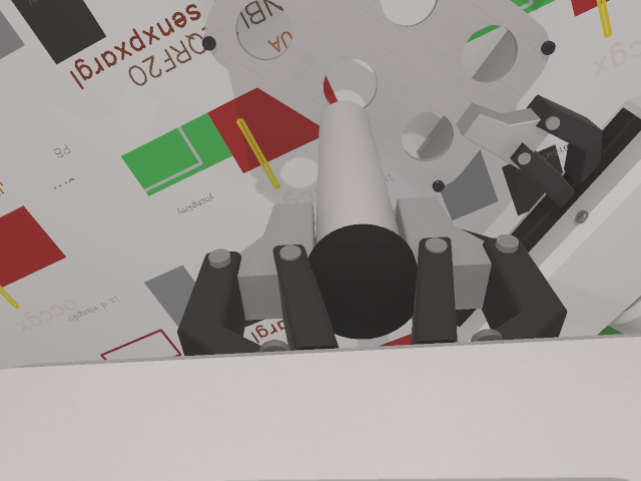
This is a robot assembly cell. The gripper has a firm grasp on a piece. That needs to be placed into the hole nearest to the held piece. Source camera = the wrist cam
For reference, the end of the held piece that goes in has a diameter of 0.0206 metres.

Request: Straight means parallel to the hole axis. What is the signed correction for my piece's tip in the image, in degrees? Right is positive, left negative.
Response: -2°
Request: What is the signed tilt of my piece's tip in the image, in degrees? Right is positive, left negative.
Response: 2°
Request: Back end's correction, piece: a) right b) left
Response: a
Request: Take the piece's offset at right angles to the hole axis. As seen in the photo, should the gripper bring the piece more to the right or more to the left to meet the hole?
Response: It should bring it more to the right.
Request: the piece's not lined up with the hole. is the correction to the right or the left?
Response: to the right
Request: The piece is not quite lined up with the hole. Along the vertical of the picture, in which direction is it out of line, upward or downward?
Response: Downward
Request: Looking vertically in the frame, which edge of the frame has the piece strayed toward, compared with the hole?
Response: The bottom edge
